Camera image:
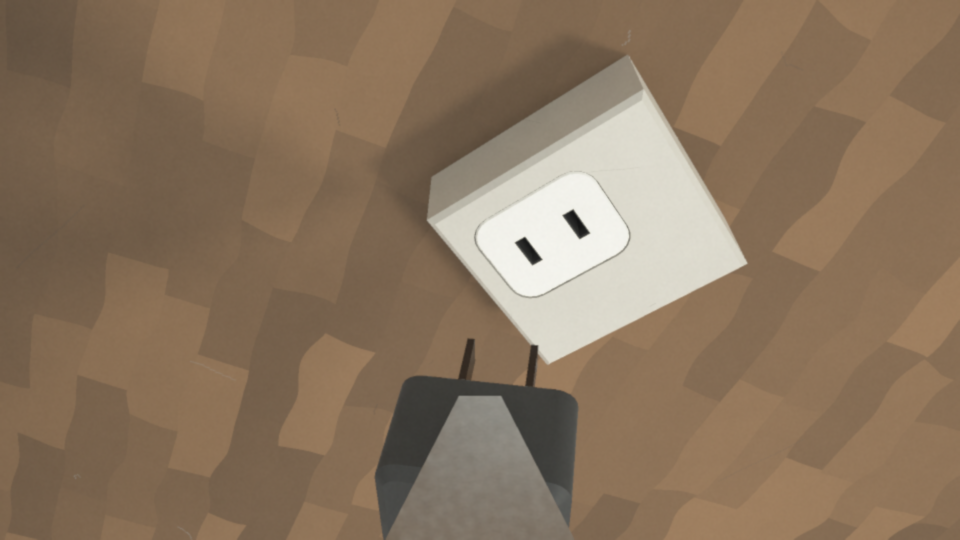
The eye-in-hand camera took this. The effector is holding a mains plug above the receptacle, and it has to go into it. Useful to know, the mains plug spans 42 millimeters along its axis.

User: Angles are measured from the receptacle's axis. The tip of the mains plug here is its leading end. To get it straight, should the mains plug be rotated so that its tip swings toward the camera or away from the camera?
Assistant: Away from the camera
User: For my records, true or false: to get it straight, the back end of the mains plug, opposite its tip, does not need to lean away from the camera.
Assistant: True
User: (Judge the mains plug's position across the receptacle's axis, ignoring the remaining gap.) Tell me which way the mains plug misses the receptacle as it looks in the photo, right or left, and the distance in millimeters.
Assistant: Left, 12.6 millimeters
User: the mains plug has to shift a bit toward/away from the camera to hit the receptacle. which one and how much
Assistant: toward, 6.6 mm
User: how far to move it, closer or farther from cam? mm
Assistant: closer, 6.6 mm
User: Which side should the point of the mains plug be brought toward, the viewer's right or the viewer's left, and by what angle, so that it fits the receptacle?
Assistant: The viewer's left, 8.9°
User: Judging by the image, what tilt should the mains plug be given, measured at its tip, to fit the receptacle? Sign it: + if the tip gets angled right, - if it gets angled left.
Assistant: -8.9°
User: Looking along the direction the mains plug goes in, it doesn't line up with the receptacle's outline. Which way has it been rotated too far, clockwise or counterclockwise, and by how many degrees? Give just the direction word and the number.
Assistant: clockwise 34.3
